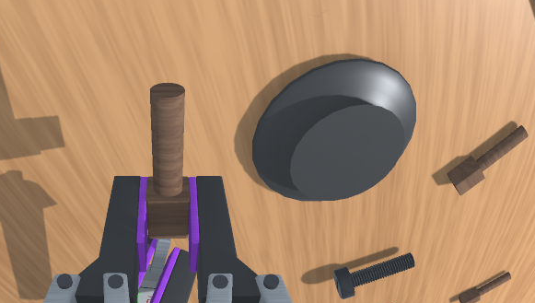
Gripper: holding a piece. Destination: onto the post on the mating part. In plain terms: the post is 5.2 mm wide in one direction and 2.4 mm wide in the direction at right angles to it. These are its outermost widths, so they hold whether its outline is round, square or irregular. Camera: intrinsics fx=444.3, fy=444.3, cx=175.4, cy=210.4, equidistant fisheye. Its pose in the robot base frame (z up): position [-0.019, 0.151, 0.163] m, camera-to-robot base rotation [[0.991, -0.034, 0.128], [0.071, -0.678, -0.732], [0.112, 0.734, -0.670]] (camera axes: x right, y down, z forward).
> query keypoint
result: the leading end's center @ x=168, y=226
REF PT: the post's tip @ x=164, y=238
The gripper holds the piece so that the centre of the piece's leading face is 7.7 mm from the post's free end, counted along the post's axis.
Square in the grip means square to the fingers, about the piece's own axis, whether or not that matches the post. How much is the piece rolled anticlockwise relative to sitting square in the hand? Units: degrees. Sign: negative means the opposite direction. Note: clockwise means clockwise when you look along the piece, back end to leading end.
0
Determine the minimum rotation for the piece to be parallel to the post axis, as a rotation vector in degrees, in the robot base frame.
[1, 0, -10]
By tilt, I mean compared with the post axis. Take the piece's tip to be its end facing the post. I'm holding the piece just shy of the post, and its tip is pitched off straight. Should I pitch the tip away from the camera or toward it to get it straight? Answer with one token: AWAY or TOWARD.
TOWARD
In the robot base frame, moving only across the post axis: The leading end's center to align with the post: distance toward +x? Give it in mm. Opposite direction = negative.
0
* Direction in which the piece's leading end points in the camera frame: [-0.01, 0.66, 0.75]
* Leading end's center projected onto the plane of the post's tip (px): x=164, y=238
